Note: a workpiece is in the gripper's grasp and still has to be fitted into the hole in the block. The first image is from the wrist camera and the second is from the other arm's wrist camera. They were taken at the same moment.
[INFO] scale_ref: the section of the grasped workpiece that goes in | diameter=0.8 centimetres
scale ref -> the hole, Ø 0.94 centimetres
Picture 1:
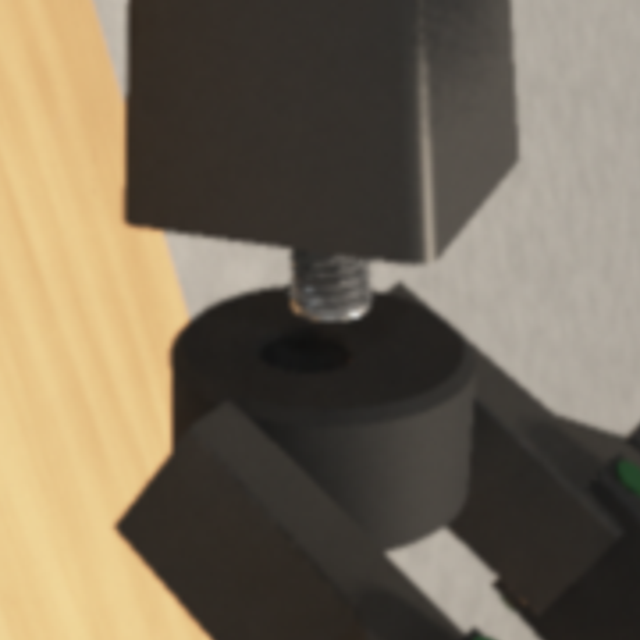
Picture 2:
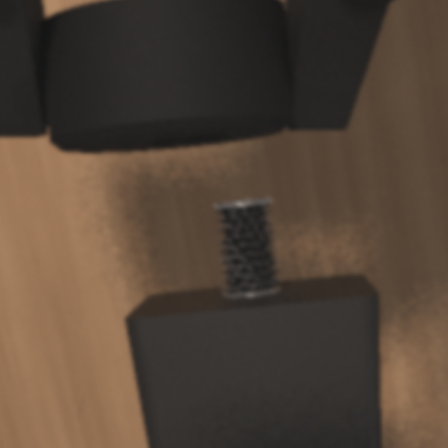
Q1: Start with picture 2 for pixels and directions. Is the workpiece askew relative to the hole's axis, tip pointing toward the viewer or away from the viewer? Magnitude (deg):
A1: Toward, 2°

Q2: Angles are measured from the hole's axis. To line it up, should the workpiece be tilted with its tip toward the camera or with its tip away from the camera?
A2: Tilt it 2° with its tip away from the camera.

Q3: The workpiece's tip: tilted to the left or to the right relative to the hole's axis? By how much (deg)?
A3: Left, 1°

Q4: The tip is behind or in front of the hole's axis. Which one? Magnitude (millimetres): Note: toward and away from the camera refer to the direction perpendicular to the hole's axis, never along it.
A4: In front, 5.3 mm

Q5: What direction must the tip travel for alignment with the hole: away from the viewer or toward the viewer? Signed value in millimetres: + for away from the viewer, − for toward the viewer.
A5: +5.3

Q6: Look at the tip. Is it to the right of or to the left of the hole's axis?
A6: Right

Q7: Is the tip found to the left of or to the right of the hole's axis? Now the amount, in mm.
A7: Right, 6.1 mm
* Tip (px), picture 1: [330, 304]
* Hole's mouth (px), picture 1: [305, 349]
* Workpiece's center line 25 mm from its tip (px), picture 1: [325, 57]
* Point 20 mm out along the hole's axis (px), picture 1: [310, 167]
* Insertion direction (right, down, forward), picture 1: [-0.01, 0.94, 0.35]
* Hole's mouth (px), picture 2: [190, 139]
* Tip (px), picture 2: [242, 200]
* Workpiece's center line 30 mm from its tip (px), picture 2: [266, 429]
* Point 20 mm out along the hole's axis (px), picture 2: [203, 289]
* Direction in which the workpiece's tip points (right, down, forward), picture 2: [-0.11, -0.99, -0.11]
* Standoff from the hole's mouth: 8.7 mm
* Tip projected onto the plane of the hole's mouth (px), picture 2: [237, 131]
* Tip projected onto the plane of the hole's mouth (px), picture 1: [328, 384]

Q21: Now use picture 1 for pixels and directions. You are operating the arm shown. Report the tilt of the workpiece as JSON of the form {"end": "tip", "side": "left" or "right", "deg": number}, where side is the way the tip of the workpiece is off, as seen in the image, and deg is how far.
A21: {"end": "tip", "side": "right", "deg": 3}

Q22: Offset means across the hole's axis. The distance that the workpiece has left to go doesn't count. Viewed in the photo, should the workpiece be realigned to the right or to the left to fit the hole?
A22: Left

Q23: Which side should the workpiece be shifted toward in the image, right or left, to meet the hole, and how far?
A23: Left, 2.4 mm
